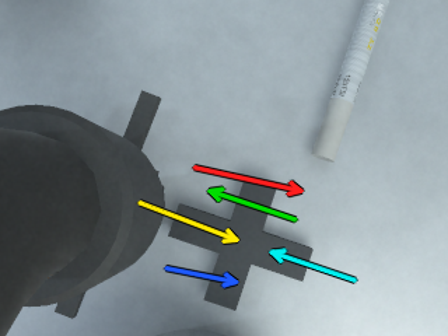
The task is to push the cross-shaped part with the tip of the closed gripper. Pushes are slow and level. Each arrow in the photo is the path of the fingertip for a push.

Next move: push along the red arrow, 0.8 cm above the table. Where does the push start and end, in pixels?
From (195, 167) to (300, 190)

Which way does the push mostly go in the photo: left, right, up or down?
right

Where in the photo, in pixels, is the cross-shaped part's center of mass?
(240, 241)

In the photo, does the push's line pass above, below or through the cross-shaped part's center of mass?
Above it

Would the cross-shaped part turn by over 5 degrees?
Yes
